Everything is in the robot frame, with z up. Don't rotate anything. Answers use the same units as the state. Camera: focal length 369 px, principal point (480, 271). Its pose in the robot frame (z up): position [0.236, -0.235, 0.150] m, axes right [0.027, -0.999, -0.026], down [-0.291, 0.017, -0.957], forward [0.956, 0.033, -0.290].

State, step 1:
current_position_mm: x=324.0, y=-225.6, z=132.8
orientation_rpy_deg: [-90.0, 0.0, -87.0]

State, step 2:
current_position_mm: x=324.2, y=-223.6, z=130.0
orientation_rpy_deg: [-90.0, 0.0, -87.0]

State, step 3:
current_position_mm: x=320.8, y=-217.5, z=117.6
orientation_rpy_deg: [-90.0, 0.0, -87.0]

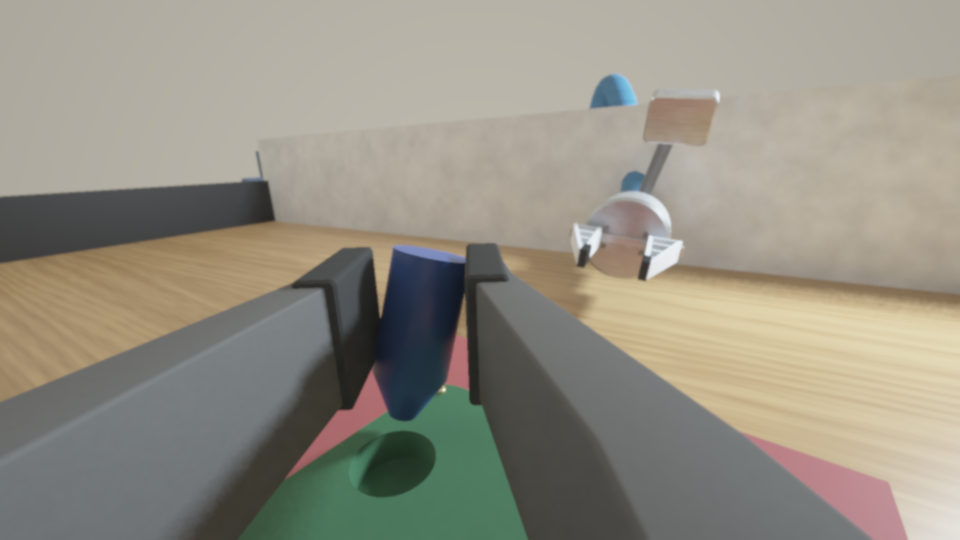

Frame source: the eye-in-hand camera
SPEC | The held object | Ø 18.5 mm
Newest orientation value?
[-90.0, 0.0, -87.0]

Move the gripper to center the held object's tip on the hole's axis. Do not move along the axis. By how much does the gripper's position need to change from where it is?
x=-9.5, y=0.4, z=0.0

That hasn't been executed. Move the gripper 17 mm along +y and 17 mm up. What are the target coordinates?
x=320.8, y=-200.5, z=134.6
